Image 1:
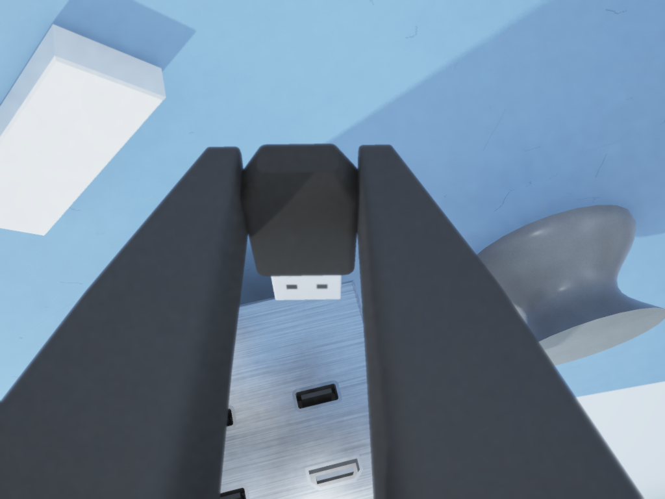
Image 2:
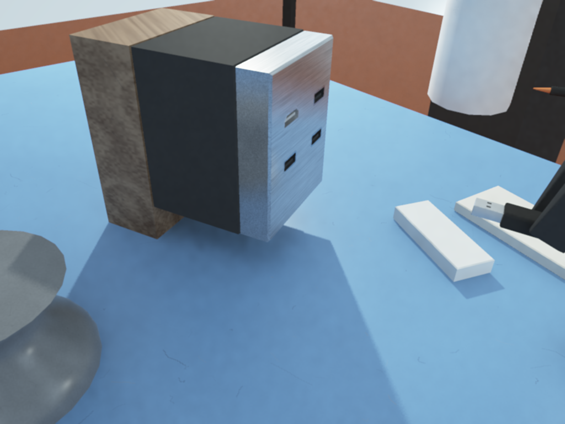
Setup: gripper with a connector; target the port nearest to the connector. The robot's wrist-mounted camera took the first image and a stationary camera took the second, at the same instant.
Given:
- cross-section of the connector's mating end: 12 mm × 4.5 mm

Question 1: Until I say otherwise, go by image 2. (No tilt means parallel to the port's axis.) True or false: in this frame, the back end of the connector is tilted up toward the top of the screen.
False
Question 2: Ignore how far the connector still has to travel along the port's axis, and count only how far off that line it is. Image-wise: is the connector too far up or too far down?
Too far up
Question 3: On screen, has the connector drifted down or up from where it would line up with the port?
Up
